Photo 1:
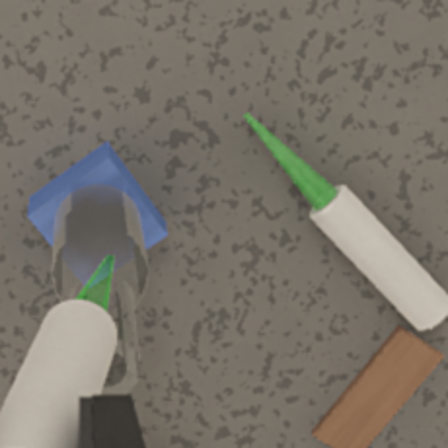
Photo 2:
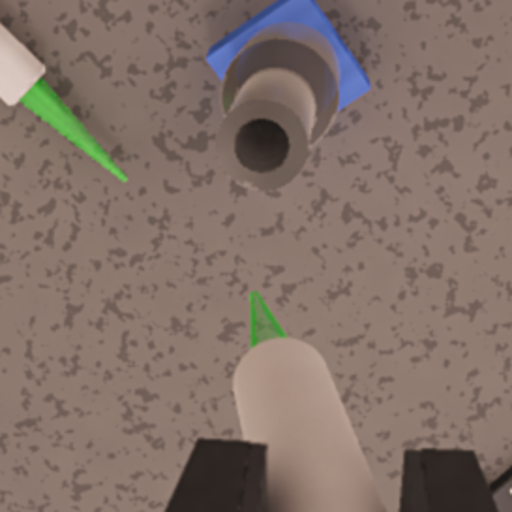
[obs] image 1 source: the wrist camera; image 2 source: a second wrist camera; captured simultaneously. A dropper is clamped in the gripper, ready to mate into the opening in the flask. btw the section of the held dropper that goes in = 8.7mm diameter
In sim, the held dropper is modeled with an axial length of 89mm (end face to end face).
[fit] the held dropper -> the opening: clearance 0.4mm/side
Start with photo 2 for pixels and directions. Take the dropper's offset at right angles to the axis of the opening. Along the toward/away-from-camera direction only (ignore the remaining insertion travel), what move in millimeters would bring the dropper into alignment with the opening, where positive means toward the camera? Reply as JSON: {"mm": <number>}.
{"mm": 26.5}
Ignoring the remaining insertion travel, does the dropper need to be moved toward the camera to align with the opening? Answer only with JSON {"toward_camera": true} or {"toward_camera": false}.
{"toward_camera": true}
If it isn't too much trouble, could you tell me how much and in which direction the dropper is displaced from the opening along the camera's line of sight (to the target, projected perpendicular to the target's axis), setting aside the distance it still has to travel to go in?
26.5 mm away from the camera
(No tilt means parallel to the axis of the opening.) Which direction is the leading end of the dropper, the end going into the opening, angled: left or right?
left
